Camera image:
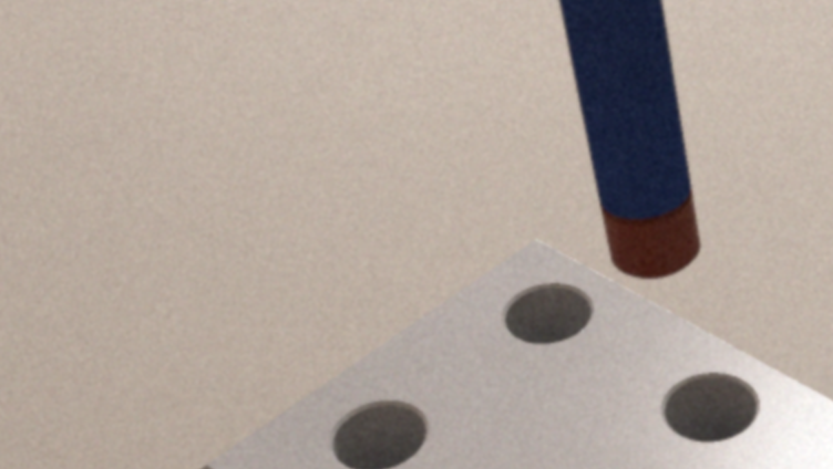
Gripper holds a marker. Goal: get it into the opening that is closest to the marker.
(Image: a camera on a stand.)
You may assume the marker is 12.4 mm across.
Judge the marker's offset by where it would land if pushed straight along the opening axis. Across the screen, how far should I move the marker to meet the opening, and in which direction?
6 mm to the right
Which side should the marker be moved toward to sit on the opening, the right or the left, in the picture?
right
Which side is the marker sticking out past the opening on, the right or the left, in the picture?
left
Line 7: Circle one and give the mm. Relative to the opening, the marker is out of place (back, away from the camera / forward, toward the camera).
Back, away from the camera, 4 mm
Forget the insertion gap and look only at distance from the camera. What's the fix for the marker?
Move it toward the camera.
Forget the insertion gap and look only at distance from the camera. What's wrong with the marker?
Too far from the camera.
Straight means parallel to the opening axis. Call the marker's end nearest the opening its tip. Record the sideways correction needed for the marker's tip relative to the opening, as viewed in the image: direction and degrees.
Left, 4°
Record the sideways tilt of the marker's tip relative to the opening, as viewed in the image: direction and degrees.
Right, 4°
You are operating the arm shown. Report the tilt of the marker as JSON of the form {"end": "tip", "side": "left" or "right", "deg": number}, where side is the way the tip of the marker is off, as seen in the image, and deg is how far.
{"end": "tip", "side": "right", "deg": 4}
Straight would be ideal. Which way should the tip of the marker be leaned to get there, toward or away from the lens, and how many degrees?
Away from the lens, 2°
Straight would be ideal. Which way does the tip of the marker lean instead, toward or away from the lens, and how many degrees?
Toward the lens, 2°
